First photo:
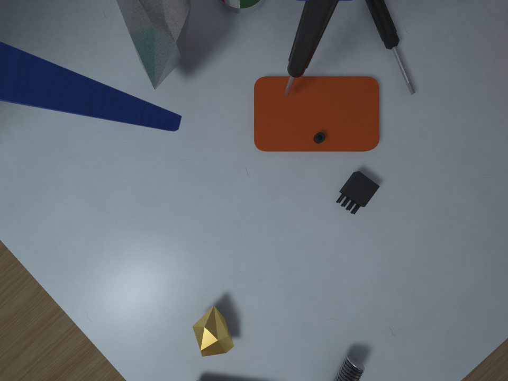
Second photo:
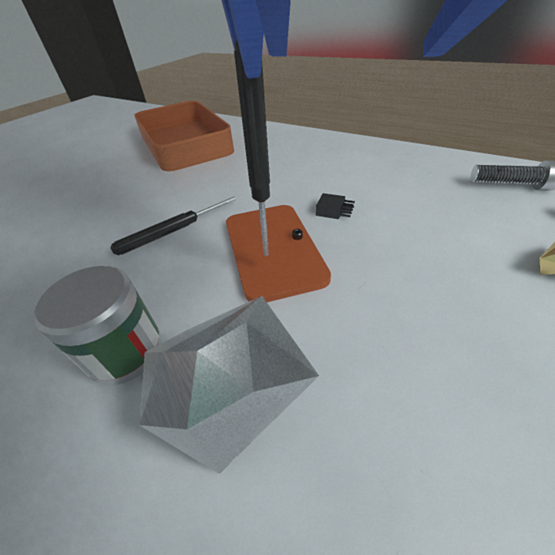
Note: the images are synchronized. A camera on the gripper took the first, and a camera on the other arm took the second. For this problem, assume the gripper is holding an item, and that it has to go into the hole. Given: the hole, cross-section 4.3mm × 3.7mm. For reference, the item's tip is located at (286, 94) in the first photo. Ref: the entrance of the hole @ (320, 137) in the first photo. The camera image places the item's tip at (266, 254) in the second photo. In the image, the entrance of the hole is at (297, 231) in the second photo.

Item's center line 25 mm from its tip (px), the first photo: (291, 82)
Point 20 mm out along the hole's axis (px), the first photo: (327, 131)
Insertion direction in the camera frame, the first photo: [0.00, 0.01, 1.00]
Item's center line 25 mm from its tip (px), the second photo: (263, 224)
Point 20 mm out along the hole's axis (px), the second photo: (297, 209)
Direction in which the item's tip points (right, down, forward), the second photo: [0.05, 0.72, 0.69]
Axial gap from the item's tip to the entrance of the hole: 8 mm
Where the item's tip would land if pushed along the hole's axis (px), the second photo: (267, 263)
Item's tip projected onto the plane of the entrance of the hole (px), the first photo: (285, 98)

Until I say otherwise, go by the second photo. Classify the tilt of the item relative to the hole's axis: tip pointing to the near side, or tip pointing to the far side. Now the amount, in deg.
1° to the near side

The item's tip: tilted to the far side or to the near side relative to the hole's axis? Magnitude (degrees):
1° to the near side

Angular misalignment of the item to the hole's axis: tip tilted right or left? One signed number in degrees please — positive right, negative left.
-1

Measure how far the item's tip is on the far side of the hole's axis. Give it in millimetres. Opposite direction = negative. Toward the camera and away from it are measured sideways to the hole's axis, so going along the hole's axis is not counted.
-35

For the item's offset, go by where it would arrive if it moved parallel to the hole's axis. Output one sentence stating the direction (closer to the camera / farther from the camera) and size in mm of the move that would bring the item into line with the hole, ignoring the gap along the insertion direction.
Move it 35 mm farther from the camera.

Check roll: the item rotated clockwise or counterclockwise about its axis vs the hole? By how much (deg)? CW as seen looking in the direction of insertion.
Hard to tell from this view: probably between 13° clockwise and 38° counterclockwise. A closer look or another angle would help.

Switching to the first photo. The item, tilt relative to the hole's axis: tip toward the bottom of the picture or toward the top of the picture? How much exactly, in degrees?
1° up

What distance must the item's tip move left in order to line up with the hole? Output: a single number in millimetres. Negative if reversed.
-29

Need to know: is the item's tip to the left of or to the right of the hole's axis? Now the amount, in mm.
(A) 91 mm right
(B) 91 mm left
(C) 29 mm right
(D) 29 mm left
D
